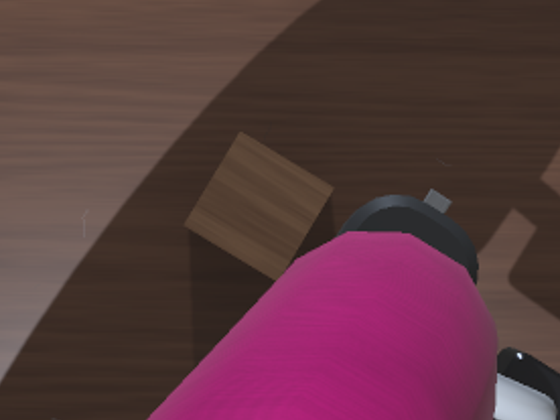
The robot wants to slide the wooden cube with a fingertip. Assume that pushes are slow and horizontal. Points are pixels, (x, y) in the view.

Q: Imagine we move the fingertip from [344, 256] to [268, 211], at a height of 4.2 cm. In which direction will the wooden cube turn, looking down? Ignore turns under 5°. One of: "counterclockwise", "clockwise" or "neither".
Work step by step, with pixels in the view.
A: In the view, it goes mostly left.
The center of mass is at [259, 208].
The push's line passes through the center of mass.
Pushing left, through the center of mass, slides it with almost no turn.
Answer: neither
